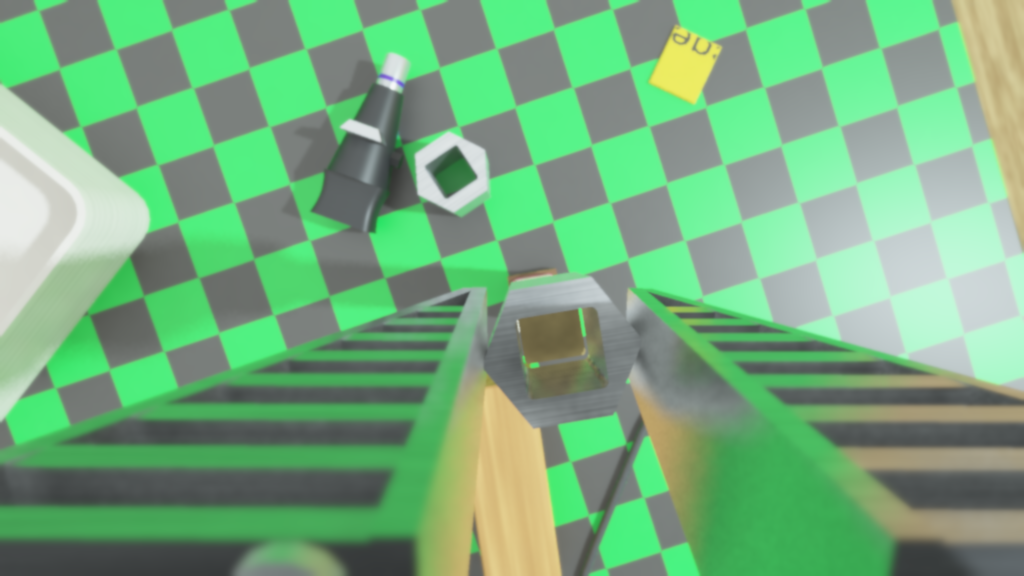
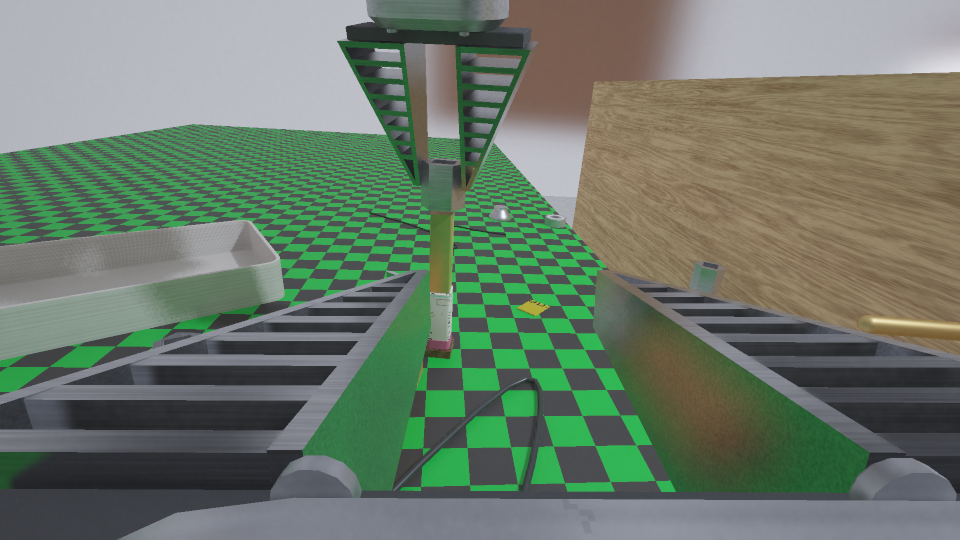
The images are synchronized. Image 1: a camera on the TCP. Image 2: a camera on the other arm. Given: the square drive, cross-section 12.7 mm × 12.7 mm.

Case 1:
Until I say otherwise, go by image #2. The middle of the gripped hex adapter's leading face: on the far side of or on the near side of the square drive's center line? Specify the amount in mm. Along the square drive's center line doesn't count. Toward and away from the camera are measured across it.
0.0 mm
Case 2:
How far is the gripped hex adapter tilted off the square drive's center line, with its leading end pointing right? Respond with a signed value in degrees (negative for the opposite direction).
0
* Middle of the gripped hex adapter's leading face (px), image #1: (551, 331)
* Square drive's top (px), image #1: (550, 329)
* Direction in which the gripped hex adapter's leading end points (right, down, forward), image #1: [0.01, -0.06, 1.00]
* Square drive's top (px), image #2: (442, 211)
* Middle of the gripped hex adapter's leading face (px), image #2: (442, 206)
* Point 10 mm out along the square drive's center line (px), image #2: (443, 195)
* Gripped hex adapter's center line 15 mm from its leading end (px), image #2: (443, 180)
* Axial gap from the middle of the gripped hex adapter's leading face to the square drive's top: 3.2 mm
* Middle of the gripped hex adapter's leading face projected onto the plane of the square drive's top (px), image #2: (442, 211)
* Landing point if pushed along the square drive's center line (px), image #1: (550, 329)
